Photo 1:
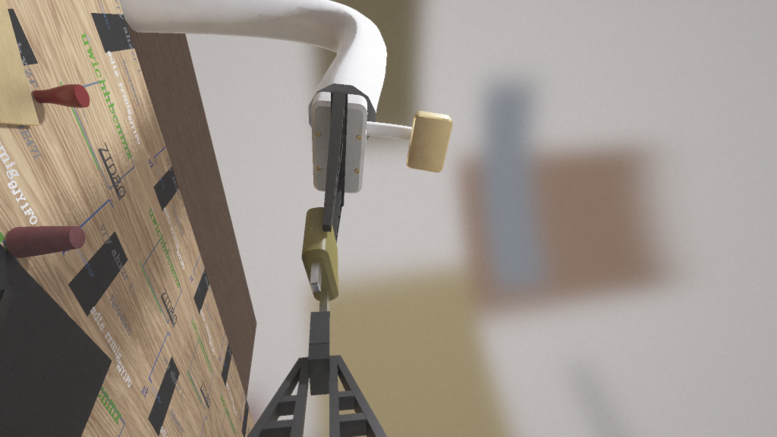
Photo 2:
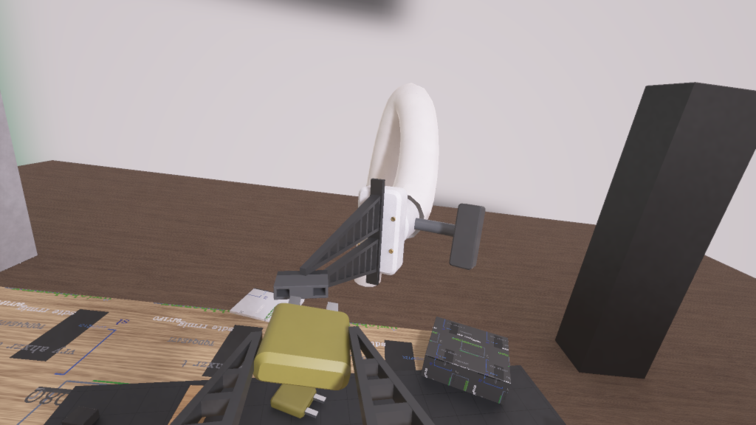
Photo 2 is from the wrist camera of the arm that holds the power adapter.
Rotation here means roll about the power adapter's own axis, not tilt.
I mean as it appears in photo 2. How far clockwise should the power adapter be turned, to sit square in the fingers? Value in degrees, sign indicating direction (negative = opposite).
-11

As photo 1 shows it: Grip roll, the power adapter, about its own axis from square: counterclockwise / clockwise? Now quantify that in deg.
11 degrees counterclockwise

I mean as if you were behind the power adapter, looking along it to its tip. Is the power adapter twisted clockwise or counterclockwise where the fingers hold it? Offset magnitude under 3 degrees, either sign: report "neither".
Clockwise

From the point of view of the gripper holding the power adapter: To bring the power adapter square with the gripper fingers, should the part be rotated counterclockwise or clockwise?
Counterclockwise
